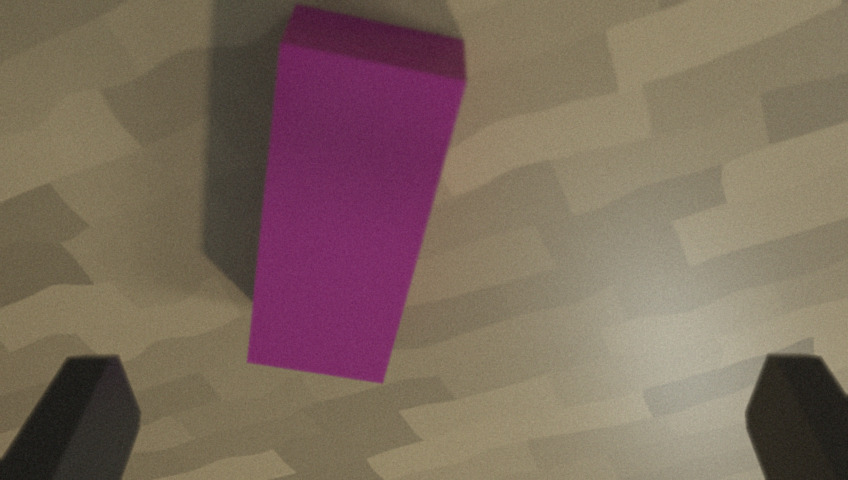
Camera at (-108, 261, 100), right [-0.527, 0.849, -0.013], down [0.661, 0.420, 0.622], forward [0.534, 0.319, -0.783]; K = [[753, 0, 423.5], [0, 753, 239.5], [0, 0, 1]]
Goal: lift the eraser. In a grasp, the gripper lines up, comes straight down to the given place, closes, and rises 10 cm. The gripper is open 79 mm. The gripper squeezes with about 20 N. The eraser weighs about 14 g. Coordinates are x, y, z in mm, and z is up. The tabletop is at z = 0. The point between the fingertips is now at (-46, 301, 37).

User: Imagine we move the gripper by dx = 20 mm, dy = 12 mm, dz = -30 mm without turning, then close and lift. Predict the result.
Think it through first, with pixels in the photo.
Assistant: Open fingertips: (215, 340) and (662, 339)
Their height above the table: 7 mm
Way in: clear.
The fingers overlap it by 6 mm from their tips.
Width at the pads: 24 mm
Once gripped, the pads press on it head-on.
Weight: about 14 g
Center of mass: (344, 217), 26 mm horizontally from the middle of where it's gripped
The pads can hold that.
Answer: It's held firmly, and lifts cleanly.

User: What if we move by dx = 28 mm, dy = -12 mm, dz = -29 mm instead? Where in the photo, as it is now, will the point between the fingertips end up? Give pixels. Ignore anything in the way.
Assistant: (294, 318)

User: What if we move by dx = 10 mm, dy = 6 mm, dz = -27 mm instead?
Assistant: (439, 305)

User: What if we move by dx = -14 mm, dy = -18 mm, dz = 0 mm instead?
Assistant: (374, 252)
